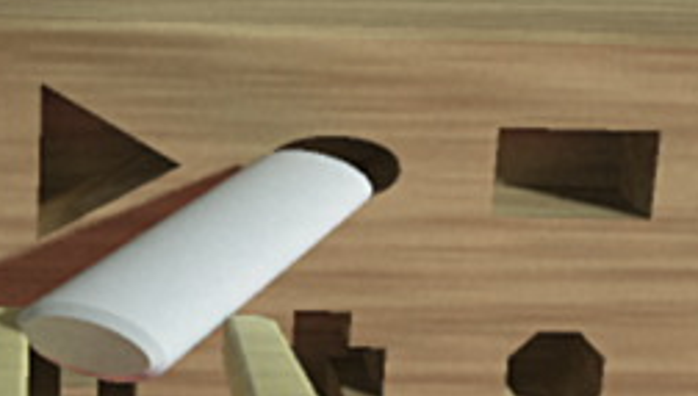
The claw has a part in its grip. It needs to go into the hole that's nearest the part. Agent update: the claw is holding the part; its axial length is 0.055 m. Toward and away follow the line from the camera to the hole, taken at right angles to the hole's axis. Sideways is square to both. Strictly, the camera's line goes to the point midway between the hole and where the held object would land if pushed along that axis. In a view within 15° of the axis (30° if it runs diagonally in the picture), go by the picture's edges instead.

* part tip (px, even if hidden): (314, 177)
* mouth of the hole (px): (332, 168)
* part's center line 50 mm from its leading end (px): (111, 326)
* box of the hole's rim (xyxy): [265, 135, 400, 202]
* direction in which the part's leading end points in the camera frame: [0.46, -0.14, 0.88]
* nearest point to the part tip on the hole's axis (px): (339, 181)
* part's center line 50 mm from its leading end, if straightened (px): (417, 381)
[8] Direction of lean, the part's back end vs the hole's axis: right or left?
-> left
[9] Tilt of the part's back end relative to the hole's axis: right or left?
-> left
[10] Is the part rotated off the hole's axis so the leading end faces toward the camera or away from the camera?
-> away
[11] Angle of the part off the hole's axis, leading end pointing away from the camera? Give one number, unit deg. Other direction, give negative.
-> 17
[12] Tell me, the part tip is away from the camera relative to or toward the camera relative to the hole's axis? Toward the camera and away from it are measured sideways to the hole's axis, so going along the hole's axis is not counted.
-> toward
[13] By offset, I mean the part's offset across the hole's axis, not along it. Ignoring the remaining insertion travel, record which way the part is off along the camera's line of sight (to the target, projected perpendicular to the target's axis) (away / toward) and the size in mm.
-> Toward, 1.8 mm
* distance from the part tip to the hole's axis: 3.0 mm
